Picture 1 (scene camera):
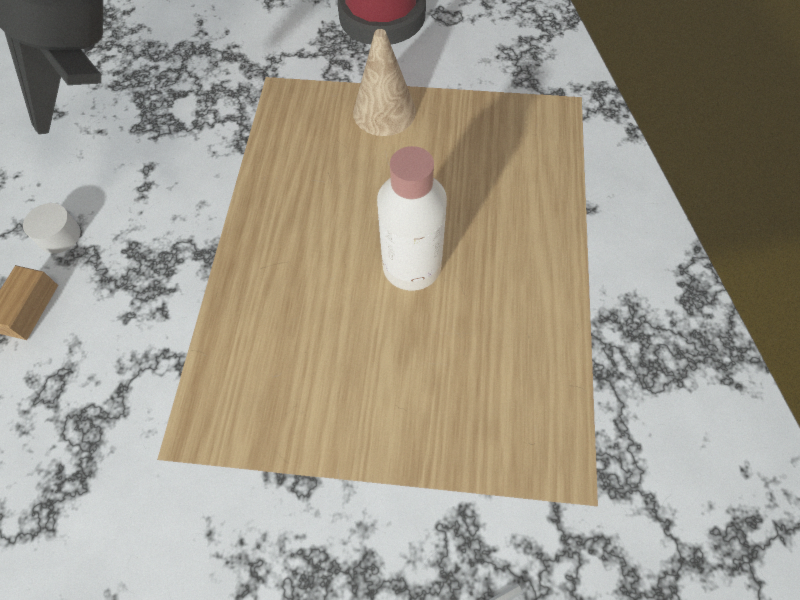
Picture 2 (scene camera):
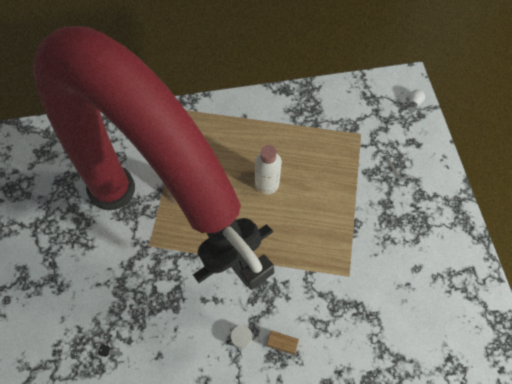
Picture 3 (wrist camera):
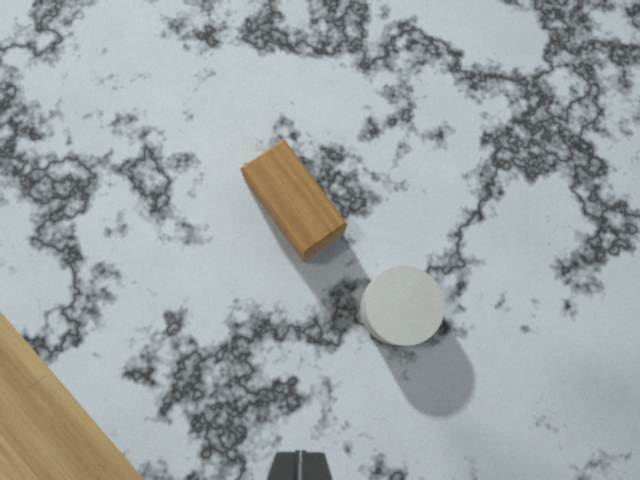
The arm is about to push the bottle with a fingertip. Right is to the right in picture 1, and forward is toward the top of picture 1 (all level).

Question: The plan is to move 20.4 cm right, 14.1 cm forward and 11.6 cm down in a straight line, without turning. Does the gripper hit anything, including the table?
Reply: Yes.
